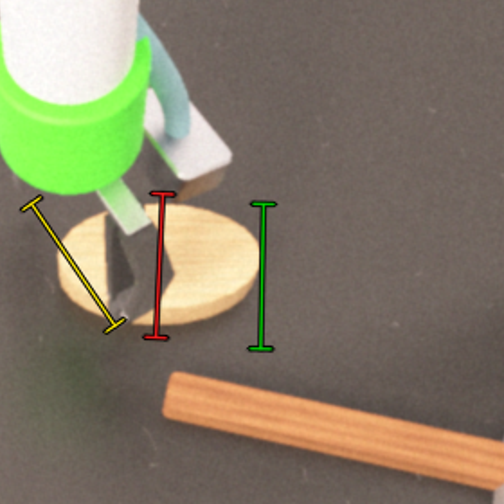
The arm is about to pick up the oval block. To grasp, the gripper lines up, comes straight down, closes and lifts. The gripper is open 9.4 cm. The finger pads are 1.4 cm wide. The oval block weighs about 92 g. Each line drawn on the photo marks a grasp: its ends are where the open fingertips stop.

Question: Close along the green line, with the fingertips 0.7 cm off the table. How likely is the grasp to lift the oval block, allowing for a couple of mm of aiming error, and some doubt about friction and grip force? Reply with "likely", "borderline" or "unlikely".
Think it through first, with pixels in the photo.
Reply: Open fingertips: [260, 348] and [263, 204]
Way in: clear.
The fingers overlap it by 1.8 cm from their tips.
They meet a corner or a slope.
That's too steep for friction to hold.
Answer: unlikely
